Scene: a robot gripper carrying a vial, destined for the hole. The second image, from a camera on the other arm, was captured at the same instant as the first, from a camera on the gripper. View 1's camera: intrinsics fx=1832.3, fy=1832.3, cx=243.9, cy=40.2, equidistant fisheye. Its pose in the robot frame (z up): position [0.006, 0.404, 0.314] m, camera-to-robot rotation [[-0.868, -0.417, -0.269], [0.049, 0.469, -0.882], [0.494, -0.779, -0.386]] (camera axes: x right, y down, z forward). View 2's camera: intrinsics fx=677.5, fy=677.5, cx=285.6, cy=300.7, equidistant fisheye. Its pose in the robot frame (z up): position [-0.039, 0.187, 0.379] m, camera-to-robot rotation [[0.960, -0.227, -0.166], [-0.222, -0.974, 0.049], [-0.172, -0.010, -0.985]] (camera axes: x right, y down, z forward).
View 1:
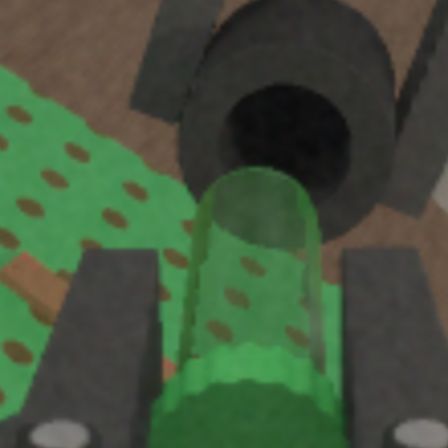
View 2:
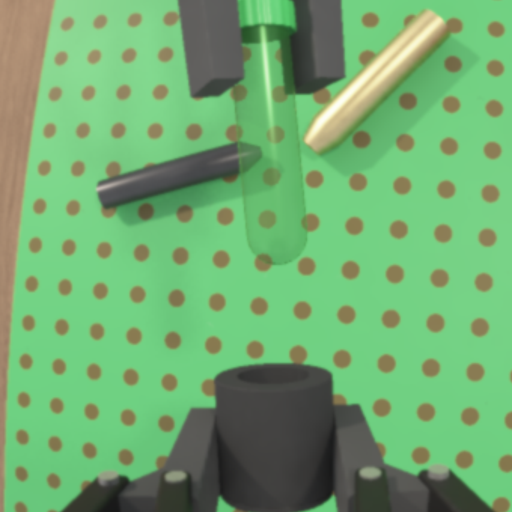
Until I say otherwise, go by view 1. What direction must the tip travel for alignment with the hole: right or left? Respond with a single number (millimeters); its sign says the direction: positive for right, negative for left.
+2.3
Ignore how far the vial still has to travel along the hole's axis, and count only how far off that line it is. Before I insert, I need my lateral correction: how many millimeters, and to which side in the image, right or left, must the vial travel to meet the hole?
2.3 mm, right
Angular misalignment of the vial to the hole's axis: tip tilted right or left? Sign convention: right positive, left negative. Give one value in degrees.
-4
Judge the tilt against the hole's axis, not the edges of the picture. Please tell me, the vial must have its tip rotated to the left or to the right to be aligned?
To the right.
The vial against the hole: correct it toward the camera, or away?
away
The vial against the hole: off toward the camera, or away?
toward the camera
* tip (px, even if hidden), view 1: (256, 207)
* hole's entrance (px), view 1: (285, 148)
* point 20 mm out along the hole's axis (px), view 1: (276, 195)
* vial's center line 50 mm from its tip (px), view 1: (250, 382)
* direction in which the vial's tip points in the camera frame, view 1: [0.02, -0.28, 0.96]
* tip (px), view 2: (279, 264)
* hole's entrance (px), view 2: (273, 375)
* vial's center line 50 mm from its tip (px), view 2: (262, 74)
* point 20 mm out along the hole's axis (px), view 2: (271, 300)
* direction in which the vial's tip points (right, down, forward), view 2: [0.09, 0.99, 0.12]
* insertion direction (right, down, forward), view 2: [0.02, 0.99, 0.12]
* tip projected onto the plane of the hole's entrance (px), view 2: (282, 375)
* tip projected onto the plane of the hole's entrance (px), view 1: (271, 138)
